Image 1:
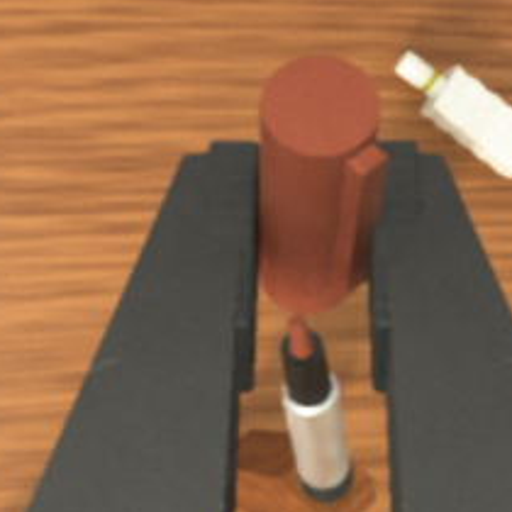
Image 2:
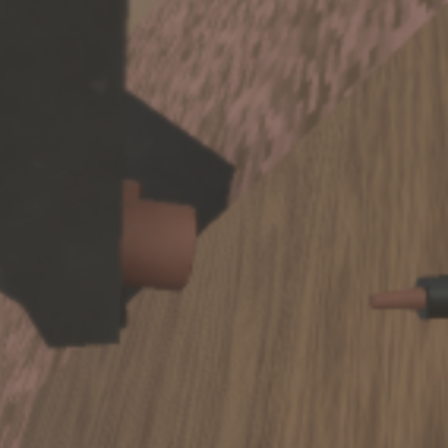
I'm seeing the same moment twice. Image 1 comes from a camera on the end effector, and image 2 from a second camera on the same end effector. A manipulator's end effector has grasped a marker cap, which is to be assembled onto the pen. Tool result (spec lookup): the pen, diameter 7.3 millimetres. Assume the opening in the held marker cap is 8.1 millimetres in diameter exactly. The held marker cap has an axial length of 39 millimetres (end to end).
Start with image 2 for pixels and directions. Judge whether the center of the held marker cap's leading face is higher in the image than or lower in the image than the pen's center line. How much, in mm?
Higher, 9.2 mm

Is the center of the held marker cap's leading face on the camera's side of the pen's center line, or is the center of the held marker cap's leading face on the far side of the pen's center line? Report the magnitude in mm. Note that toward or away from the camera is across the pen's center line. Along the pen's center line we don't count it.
Camera's side, 6.3 mm

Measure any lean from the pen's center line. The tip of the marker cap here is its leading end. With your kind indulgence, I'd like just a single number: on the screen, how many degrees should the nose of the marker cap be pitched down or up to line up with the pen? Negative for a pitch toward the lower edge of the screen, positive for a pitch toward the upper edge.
+10°

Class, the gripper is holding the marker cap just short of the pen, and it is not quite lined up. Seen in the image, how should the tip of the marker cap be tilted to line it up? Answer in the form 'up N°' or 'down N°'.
up 10°
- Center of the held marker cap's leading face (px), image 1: (306, 271)
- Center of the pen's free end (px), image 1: (296, 320)
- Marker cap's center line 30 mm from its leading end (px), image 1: (316, 147)
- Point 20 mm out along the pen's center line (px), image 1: (282, 243)
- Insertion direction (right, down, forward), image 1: [0.09, 0.61, 0.78]
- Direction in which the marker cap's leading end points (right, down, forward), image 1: [-0.04, 0.52, 0.86]
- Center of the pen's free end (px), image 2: (371, 301)
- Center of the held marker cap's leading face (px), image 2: (185, 249)
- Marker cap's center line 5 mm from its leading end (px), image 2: (150, 244)
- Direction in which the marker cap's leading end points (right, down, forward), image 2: [0.96, 0.12, 0.27]
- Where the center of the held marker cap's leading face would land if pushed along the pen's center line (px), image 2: (382, 238)
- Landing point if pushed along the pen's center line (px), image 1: (325, 382)

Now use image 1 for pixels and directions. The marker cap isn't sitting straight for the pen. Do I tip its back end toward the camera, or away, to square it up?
Away

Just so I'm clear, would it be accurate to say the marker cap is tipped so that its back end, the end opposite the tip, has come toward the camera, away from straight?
Yes
